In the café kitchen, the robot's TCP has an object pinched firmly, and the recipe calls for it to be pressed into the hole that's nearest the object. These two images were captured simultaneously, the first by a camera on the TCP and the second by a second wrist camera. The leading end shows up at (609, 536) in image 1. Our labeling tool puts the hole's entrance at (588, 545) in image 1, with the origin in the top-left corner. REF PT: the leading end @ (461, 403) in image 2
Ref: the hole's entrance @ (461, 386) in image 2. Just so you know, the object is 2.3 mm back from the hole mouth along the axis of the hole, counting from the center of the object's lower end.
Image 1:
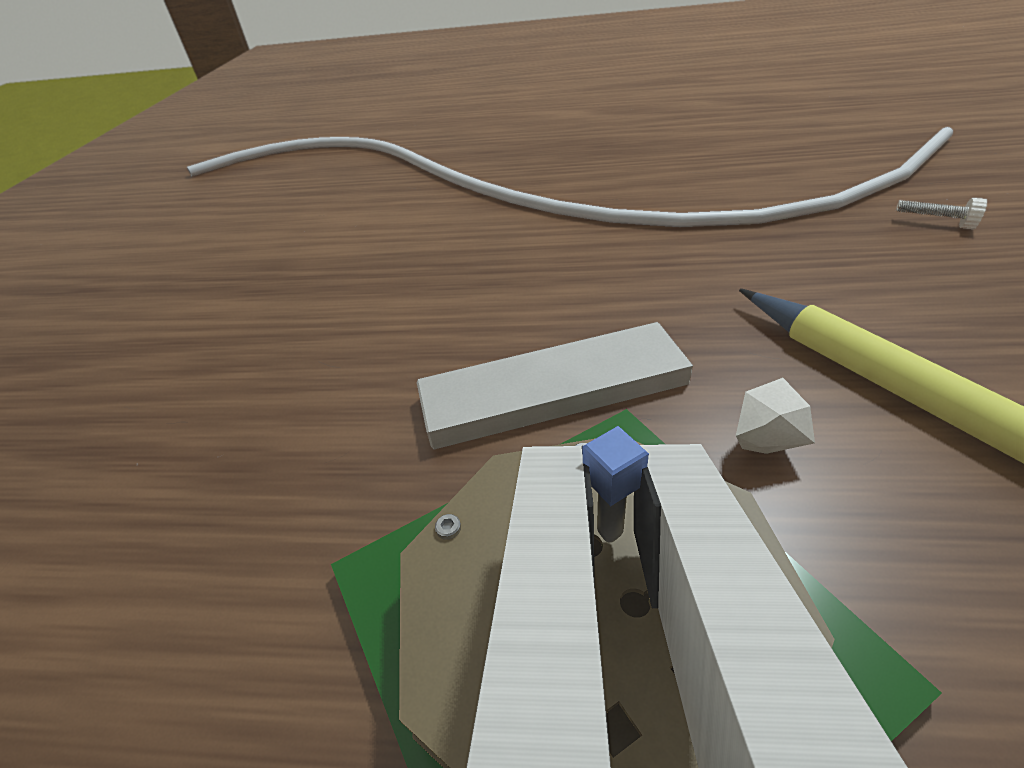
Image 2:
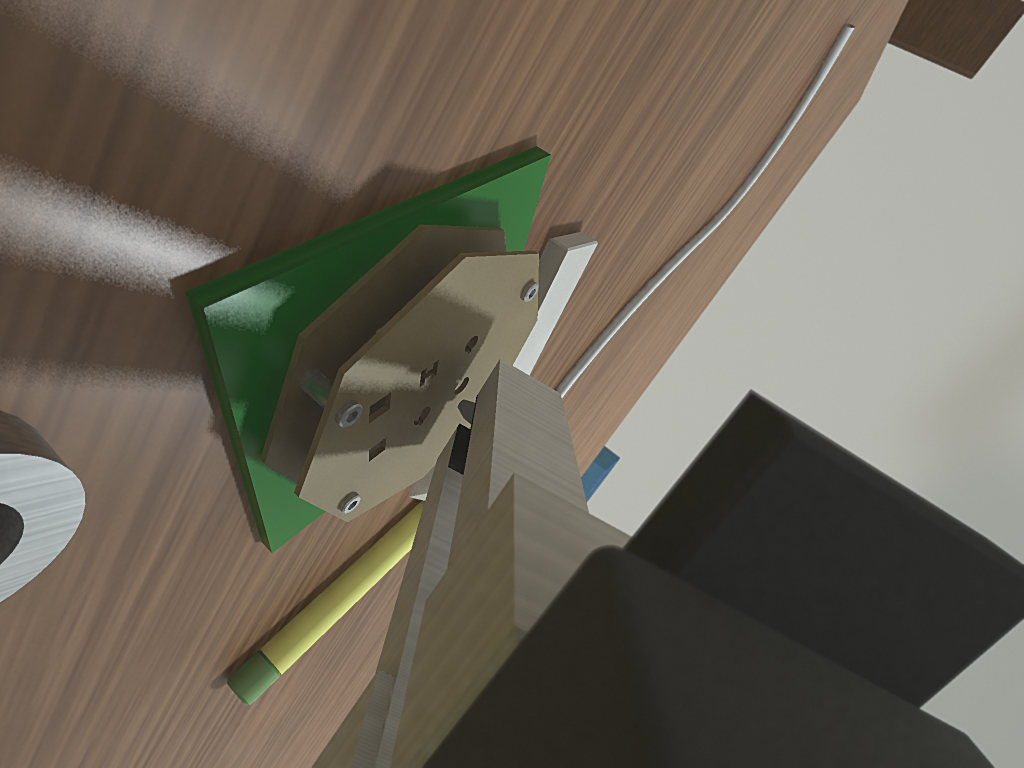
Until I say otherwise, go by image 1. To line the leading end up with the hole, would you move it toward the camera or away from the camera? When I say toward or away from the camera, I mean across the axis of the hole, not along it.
Toward

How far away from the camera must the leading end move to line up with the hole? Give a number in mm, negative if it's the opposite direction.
-1.2

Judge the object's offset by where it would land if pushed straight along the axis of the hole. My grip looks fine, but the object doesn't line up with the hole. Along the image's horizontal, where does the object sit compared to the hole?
To the right of it.

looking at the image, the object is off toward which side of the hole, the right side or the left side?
the right side
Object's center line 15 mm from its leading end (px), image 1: (612, 494)
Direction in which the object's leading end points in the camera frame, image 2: [-0.76, -0.59, 0.28]
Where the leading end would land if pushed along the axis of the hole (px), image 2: (455, 398)
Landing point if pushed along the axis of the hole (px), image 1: (609, 542)
